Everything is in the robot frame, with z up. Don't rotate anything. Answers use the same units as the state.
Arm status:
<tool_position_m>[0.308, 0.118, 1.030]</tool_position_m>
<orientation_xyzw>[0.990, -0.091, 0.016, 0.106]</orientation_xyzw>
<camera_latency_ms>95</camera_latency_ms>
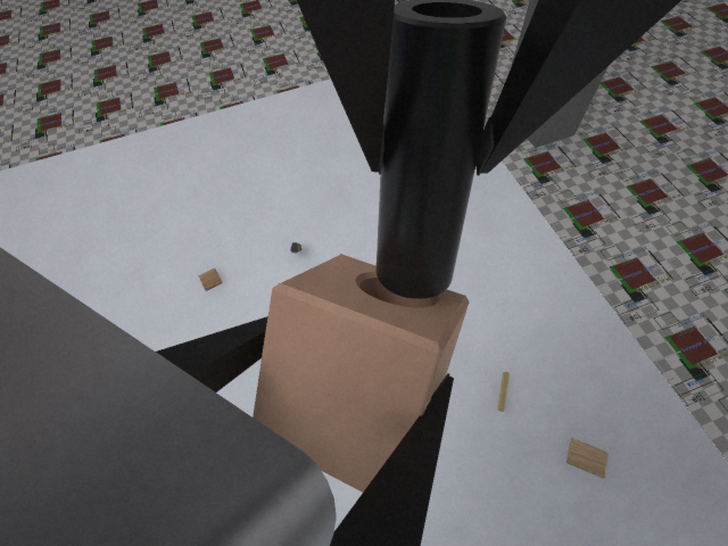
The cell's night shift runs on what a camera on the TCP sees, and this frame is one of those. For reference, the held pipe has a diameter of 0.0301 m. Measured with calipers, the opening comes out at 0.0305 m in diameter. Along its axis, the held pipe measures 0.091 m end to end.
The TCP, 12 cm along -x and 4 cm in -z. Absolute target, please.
[0.188, 0.118, 0.990]
